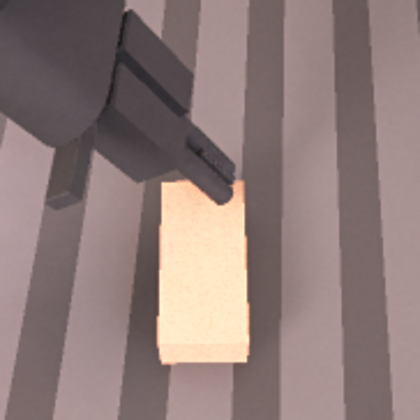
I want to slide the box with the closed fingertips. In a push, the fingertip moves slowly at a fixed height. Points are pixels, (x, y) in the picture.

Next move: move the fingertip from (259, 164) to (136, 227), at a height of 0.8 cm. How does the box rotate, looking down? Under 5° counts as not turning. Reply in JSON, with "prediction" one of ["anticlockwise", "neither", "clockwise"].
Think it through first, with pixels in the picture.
In the picture, it goes mostly left.
The center of mass is at (203, 269).
The push's line passes above the center of mass.
Pushing left, above the center of mass, turns it counterclockwise.
Answer: {"prediction": "anticlockwise"}
